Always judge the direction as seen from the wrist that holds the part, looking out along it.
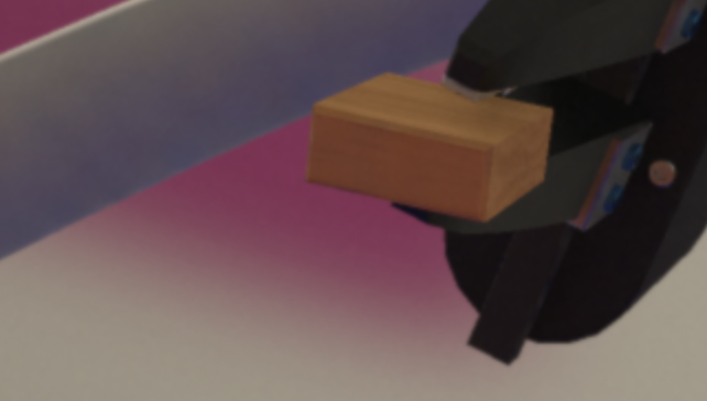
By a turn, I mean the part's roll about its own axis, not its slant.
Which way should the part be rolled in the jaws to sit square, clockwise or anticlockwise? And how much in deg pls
Anticlockwise, 15°
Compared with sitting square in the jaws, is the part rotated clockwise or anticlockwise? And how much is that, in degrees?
Clockwise, 15°
